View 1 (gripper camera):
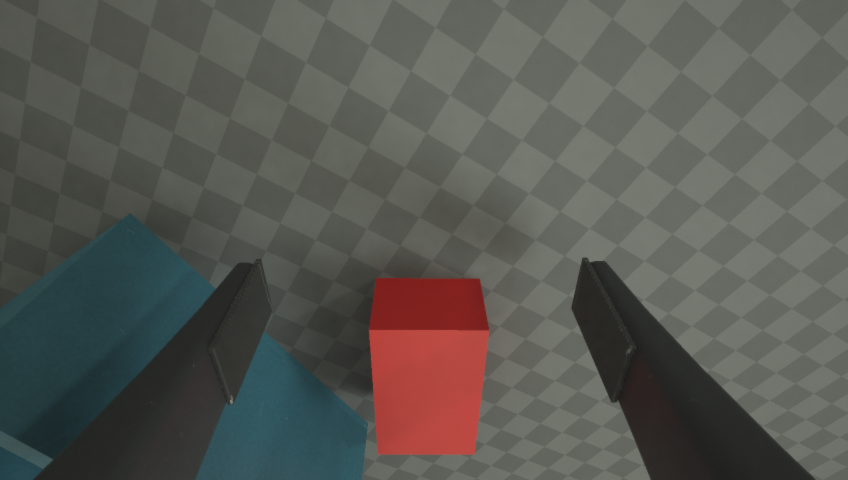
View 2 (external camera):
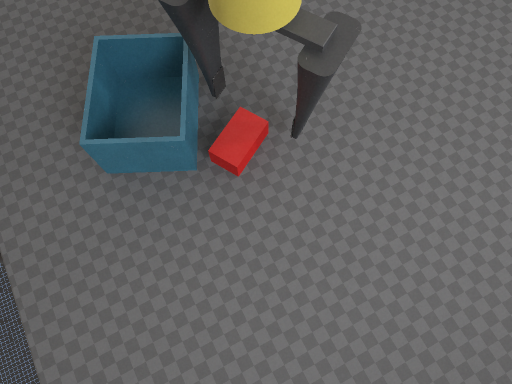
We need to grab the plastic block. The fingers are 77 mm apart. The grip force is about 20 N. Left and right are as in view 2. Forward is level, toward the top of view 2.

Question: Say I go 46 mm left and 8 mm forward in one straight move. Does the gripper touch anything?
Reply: Yes.
